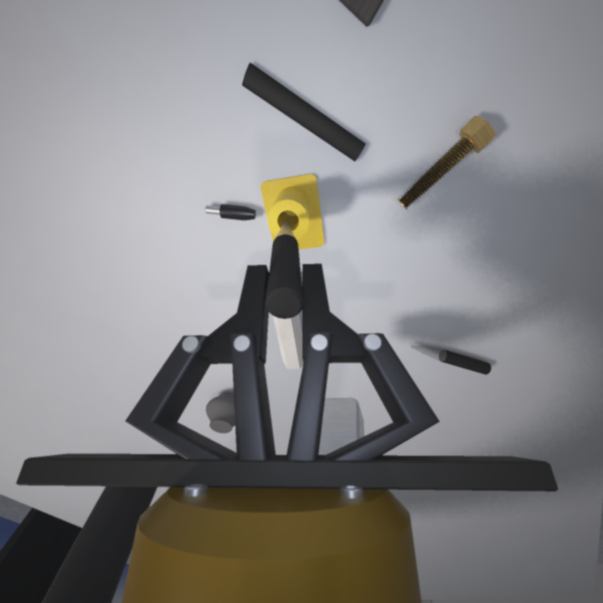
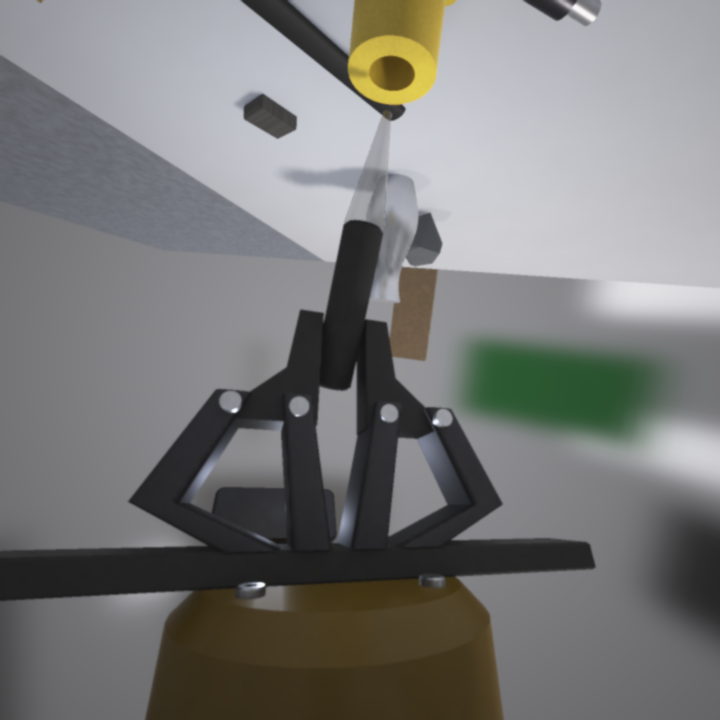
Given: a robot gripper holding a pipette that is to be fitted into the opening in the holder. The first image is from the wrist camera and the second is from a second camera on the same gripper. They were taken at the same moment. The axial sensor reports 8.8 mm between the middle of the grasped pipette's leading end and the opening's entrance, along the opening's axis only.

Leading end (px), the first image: [285, 223]
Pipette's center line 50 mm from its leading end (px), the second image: [350, 292]
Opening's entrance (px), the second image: [391, 74]
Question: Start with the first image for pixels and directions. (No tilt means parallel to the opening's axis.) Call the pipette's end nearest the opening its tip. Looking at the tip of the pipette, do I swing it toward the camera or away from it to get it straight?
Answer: Toward
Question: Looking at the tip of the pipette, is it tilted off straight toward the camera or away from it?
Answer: Away
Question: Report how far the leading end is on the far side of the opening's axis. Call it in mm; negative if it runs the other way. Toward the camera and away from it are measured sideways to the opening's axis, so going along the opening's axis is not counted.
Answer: -1
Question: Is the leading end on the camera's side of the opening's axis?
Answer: Yes
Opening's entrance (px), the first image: [288, 221]
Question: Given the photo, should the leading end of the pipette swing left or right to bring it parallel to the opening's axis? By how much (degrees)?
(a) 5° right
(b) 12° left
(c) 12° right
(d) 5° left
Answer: a
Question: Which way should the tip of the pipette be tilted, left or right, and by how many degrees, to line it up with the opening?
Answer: Right, 5 degrees
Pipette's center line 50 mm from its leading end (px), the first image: [285, 264]
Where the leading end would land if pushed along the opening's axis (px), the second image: [391, 78]
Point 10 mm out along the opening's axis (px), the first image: [286, 227]
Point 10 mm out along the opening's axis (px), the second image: [387, 114]
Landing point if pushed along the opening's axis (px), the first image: [287, 218]
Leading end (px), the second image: [387, 113]
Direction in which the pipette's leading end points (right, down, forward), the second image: [0.21, -0.97, -0.09]
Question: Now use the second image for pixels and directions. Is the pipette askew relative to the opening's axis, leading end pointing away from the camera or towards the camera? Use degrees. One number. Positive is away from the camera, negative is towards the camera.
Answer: 1
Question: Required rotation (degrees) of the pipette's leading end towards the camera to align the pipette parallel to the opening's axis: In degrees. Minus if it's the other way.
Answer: 1
